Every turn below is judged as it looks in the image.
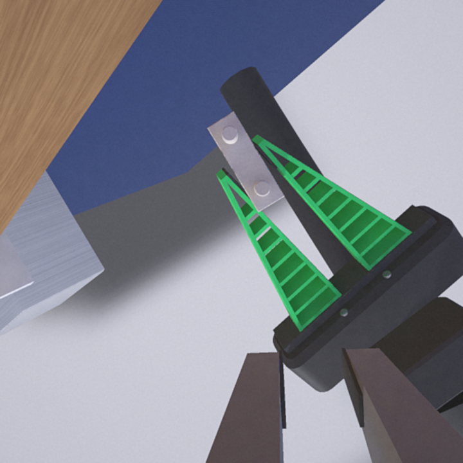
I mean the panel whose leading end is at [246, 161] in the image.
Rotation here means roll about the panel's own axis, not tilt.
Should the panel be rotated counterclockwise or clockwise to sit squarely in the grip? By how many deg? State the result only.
counterclockwise, 12°
